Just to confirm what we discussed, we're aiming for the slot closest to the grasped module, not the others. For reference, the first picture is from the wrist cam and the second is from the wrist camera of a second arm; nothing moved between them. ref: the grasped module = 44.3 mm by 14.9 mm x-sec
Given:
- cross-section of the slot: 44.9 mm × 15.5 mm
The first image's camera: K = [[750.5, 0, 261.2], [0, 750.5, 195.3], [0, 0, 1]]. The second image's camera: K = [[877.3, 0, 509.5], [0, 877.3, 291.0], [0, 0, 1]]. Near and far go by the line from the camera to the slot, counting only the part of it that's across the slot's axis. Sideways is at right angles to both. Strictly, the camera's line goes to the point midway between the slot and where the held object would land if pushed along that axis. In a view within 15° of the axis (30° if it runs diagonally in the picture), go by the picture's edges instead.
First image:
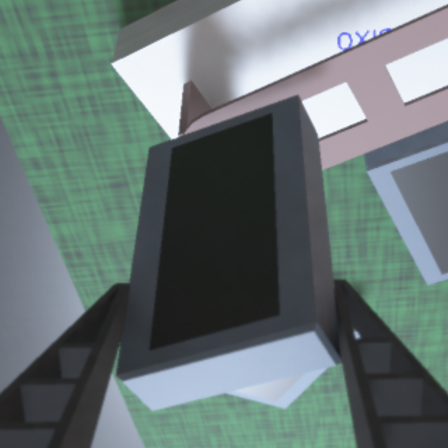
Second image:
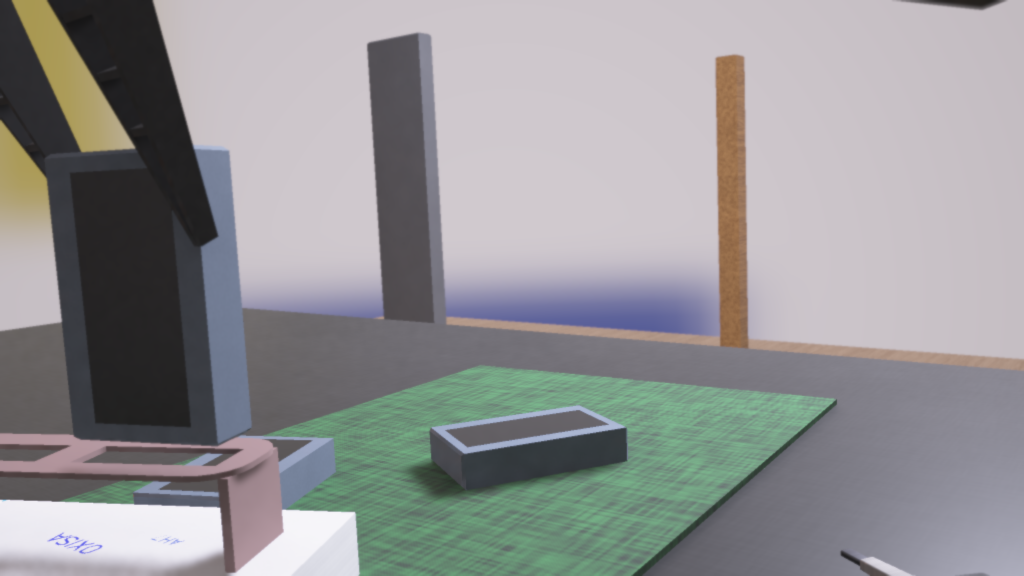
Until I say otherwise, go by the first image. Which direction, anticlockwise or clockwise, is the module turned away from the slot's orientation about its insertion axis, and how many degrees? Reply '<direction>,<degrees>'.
clockwise,4.8
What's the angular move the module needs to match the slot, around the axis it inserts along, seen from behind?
4.8 degrees counterclockwise
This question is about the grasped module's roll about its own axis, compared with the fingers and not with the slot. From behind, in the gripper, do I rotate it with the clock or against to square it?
with
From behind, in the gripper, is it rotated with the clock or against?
against
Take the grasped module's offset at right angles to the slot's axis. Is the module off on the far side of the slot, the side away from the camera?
No
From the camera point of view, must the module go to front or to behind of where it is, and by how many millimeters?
To behind, 5.7 mm
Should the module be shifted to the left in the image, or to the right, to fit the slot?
It should be shifted to the right.
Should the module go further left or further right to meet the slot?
right
